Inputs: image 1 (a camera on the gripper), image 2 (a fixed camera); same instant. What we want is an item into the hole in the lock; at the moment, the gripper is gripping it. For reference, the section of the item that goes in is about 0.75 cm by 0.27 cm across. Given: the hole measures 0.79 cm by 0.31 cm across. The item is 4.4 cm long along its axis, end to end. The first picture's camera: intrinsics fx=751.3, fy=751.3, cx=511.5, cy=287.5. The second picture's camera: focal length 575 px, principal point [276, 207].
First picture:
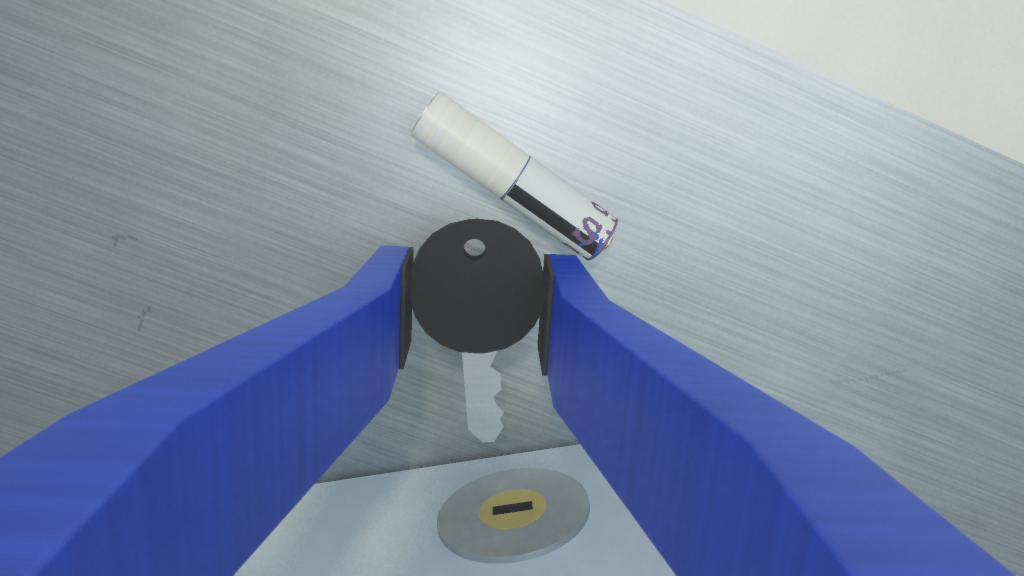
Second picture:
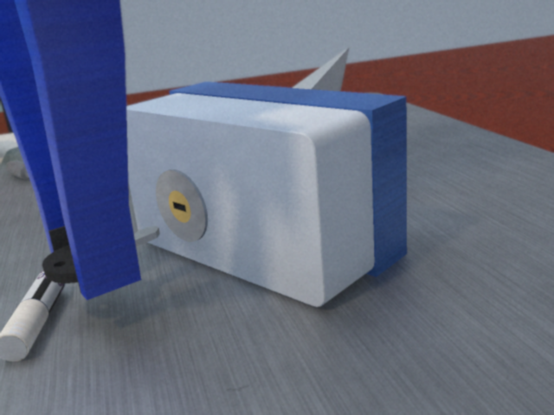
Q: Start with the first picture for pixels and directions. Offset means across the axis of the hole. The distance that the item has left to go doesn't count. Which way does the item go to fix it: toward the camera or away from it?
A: Toward the camera, 4.3 mm.
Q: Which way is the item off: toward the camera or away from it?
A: Away from the camera, 4.3 mm.
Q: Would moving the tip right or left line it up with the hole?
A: Right
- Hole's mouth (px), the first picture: [512, 508]
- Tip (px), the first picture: [488, 438]
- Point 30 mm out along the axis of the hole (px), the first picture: [488, 368]
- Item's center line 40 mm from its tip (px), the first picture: [474, 240]
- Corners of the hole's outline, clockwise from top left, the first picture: [492, 506], [532, 500], [532, 509], [492, 515]
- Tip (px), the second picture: [157, 229]
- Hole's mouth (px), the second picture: [179, 206]
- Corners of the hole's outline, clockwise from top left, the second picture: [172, 201], [185, 205], [186, 212], [173, 208]
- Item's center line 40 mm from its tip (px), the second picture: [57, 270]
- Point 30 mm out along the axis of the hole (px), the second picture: [115, 234]
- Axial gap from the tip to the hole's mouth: 13.6 mm
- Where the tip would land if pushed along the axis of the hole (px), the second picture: [185, 217]
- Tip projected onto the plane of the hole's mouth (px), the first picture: [499, 498]
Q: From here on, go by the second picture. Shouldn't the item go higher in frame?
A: Yes
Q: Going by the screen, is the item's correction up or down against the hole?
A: The correction is up on the screen.
